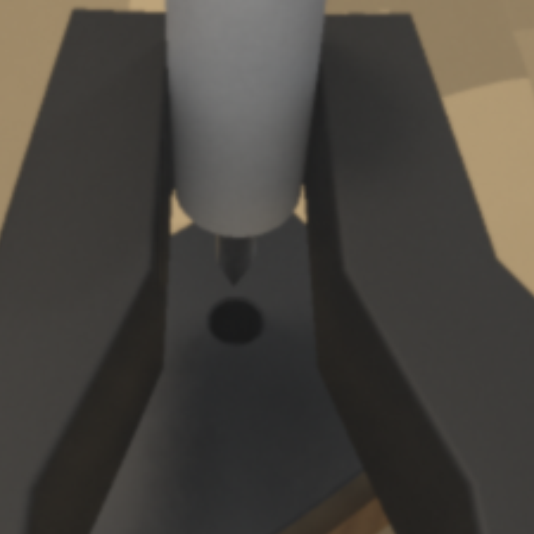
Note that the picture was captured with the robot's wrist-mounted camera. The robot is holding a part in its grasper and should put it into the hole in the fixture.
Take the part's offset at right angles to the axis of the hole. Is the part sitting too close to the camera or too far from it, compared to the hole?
Too far
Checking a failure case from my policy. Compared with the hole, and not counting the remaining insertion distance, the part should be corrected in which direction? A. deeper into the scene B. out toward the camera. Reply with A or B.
B
